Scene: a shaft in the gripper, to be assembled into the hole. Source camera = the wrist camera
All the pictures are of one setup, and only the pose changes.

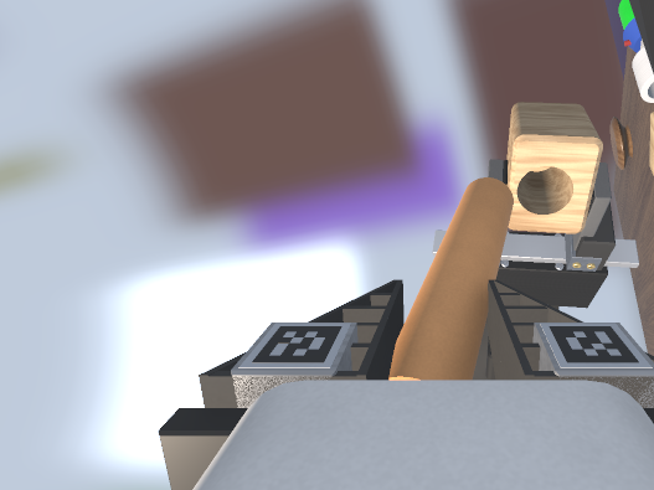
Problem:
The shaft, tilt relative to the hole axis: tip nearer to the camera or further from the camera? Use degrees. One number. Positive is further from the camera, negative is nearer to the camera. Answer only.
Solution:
2

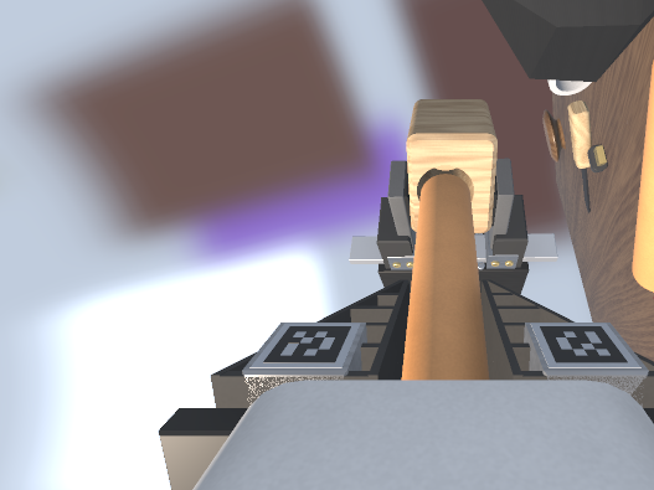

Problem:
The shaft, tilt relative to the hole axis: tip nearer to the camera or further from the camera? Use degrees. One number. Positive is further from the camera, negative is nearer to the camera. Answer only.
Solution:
0

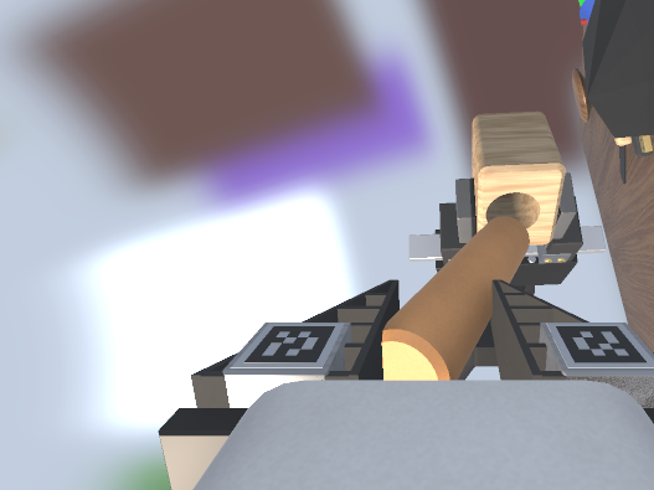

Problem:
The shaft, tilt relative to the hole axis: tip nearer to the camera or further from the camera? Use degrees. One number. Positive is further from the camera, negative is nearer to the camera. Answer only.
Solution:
30

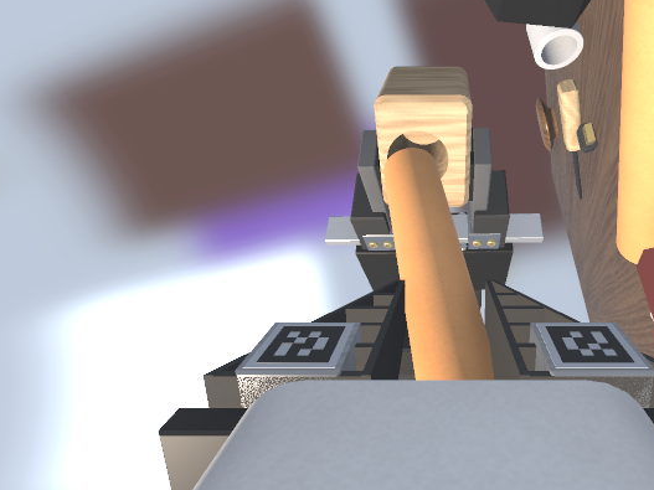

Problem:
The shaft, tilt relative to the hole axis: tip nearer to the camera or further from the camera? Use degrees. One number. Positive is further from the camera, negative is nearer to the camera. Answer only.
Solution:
-11

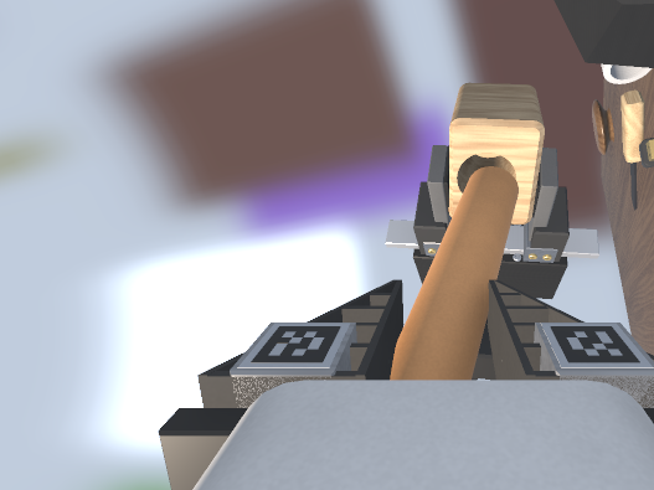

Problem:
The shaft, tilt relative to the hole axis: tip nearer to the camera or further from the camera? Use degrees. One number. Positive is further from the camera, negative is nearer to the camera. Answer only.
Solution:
-3

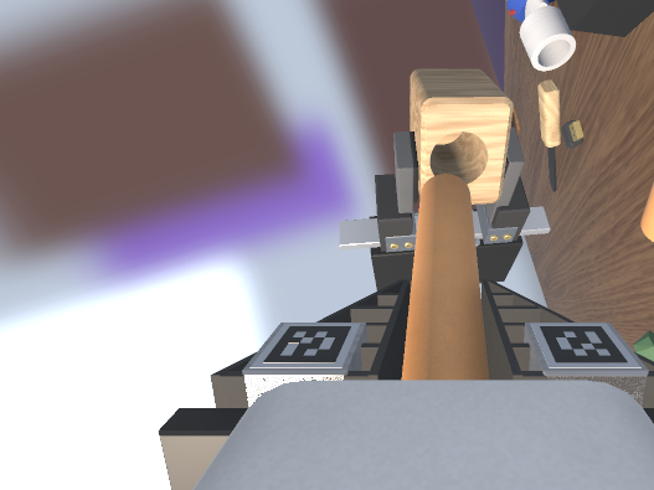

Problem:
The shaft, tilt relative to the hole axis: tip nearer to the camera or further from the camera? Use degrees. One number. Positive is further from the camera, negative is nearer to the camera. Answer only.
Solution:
4

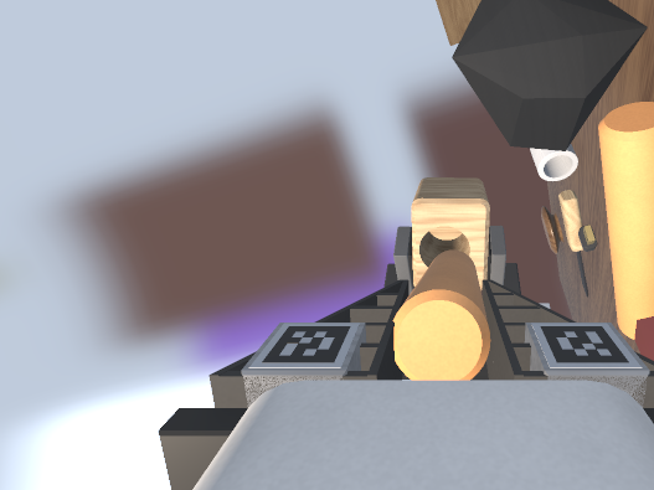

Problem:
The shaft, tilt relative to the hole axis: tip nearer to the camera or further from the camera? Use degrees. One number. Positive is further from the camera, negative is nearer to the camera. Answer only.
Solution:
18

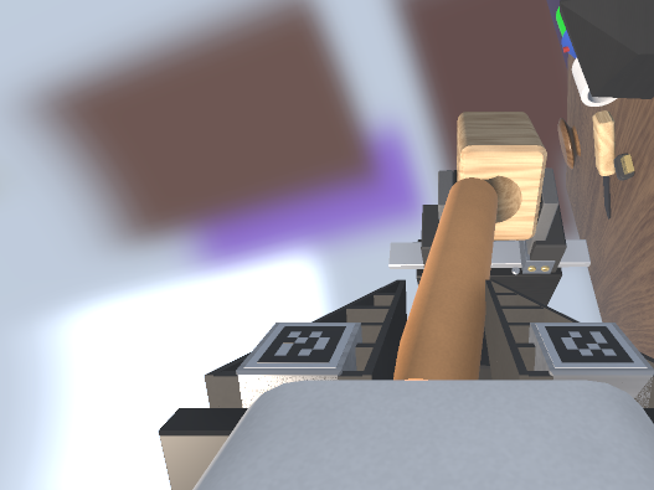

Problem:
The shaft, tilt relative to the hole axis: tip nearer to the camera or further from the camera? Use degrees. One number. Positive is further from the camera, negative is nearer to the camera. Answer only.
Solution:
2
